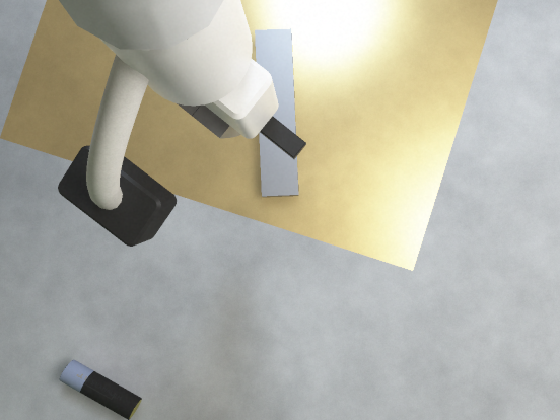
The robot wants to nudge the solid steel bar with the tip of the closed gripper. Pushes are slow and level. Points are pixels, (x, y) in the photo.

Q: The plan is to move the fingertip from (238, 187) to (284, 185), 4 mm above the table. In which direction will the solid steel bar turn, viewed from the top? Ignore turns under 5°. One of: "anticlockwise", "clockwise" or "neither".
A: anticlockwise
